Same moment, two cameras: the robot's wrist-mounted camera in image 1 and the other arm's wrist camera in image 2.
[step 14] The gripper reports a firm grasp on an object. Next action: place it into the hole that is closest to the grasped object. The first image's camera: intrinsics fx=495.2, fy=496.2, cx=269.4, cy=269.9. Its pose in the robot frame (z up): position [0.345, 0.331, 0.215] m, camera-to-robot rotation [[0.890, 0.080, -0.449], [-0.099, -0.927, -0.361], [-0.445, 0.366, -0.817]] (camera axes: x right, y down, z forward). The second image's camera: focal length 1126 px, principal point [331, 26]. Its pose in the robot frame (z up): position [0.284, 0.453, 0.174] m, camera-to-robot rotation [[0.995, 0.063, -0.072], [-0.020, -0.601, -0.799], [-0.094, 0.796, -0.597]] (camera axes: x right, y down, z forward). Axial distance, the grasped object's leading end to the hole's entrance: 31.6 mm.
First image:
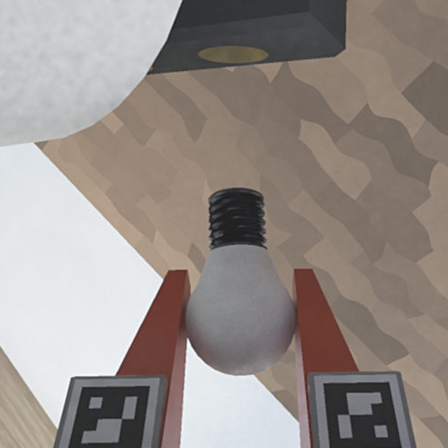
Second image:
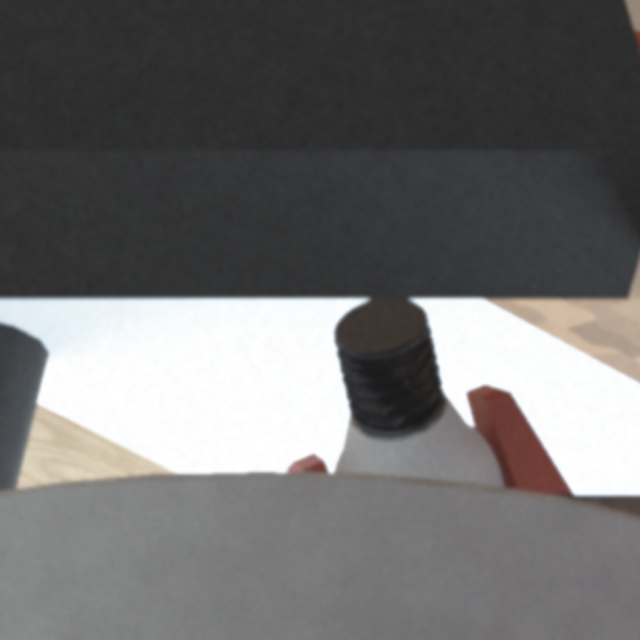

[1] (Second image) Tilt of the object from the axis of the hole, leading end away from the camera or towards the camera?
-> Away

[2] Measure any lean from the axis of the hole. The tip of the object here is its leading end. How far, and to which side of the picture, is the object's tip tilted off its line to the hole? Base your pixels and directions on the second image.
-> 13° to the left

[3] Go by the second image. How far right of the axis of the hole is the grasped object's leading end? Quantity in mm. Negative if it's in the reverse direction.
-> -2

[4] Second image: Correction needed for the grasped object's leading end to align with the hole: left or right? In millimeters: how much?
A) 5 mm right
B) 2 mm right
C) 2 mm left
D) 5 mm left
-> B

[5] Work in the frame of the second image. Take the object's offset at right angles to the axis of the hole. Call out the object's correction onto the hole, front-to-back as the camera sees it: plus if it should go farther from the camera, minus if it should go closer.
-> -4 mm

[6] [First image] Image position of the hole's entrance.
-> [233, 55]

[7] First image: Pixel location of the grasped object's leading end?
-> [236, 197]

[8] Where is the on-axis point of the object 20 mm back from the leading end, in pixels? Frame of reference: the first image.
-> [239, 278]

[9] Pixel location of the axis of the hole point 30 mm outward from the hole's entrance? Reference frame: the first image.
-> [235, 191]

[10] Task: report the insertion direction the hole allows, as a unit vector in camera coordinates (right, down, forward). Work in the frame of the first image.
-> [0.00, -0.98, -0.18]

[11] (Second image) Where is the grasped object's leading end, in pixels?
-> [380, 323]

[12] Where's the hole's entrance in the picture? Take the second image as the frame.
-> [404, 195]

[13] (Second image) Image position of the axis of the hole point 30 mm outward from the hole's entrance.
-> [395, 342]

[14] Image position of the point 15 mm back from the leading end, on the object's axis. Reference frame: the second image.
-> [399, 412]

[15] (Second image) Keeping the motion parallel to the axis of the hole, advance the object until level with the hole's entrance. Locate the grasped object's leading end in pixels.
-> [387, 169]

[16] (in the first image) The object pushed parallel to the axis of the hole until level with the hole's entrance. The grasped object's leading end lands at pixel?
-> [233, 59]
